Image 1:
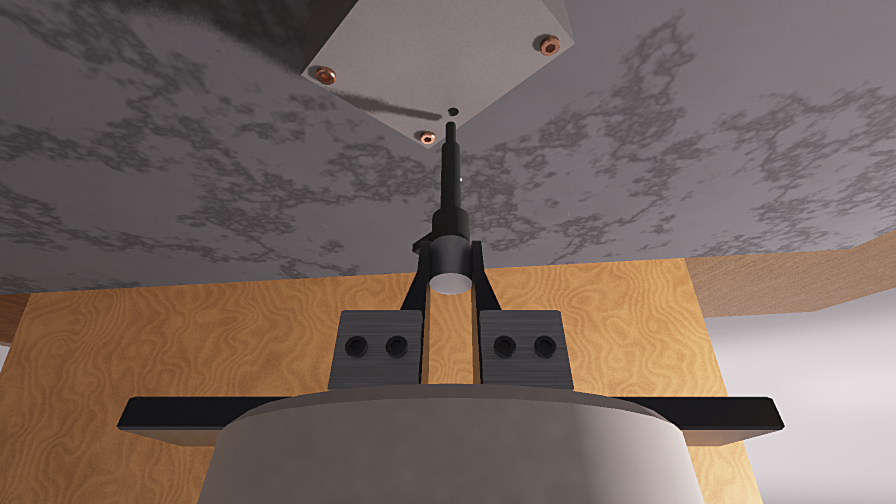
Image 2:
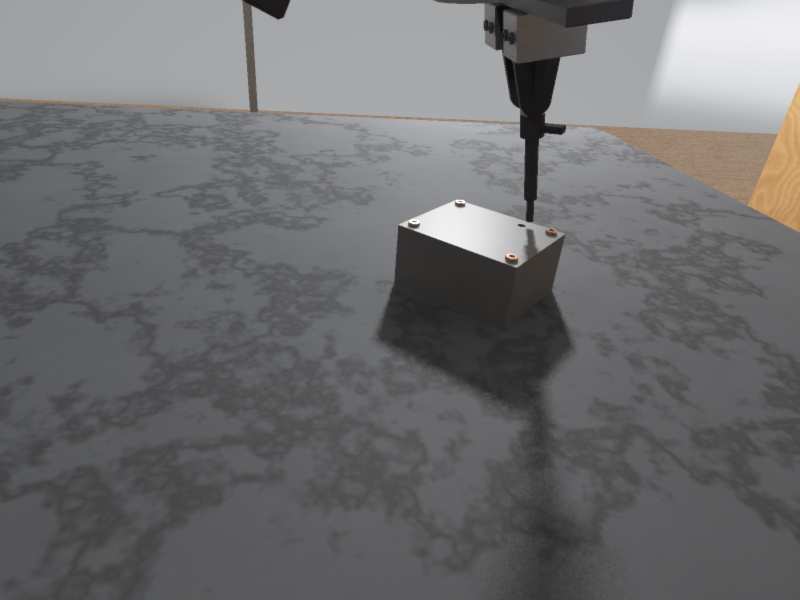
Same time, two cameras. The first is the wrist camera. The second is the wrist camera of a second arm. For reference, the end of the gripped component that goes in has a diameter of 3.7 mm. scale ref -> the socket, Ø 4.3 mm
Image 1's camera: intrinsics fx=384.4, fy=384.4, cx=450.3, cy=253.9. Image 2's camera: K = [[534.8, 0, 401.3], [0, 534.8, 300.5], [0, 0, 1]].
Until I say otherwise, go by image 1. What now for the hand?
Tilt the gripped component's back end 2.6 degrees right and 11.3 degrees away from the camera, pivoting on its leading end. Shift the gripped component 1.1 mm right and 3.4 mm towards the camera. Then guide it straight in.
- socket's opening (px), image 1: x=452, y=112
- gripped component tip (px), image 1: x=450, y=125
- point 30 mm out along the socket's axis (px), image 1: x=458, y=182
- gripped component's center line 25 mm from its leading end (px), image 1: x=450, y=174
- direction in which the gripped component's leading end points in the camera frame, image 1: [0.00, -0.83, 0.56]
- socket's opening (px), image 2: x=521, y=225
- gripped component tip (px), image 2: x=529, y=221
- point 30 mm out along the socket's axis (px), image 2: x=533, y=167
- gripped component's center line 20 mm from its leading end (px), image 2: x=530, y=184
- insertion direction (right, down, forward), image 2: [-0.07, 0.86, 0.50]
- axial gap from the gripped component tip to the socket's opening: 2.9 mm
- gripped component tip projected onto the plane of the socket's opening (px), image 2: x=528, y=226
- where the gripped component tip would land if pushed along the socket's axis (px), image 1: x=450, y=119
